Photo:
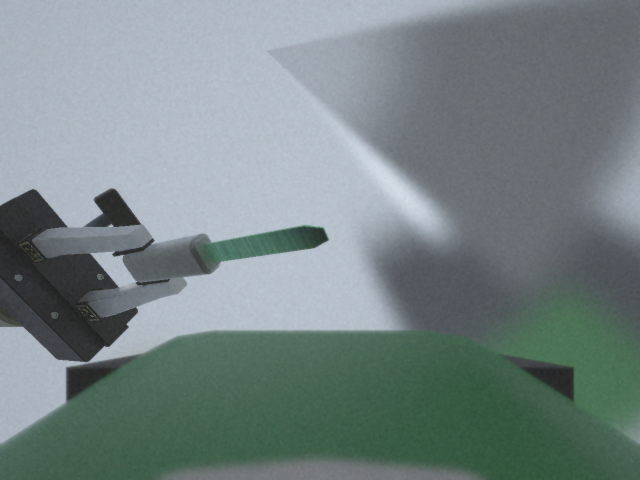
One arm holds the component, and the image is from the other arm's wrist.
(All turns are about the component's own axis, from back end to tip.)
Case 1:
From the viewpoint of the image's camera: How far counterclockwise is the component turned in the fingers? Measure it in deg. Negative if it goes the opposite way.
-5
